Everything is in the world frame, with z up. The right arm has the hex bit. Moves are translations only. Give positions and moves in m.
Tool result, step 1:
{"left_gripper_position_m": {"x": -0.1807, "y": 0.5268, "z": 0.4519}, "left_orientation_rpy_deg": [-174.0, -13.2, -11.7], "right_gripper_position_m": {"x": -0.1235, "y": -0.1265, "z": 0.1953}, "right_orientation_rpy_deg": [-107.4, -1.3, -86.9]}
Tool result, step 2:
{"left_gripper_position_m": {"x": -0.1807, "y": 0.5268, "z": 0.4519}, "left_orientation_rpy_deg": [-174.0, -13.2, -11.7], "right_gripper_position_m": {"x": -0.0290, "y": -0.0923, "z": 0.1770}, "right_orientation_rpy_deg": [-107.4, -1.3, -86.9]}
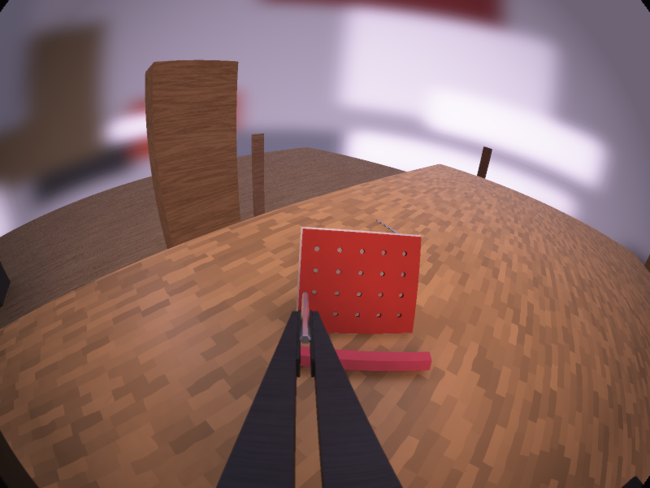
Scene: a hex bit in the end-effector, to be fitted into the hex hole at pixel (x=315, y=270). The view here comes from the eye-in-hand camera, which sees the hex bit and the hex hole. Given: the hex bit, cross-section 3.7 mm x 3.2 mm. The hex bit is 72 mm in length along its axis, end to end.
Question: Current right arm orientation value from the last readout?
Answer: [-107.4, -1.3, -86.9]
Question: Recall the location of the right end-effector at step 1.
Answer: {"x": -0.1235, "y": -0.1265, "z": 0.1953}
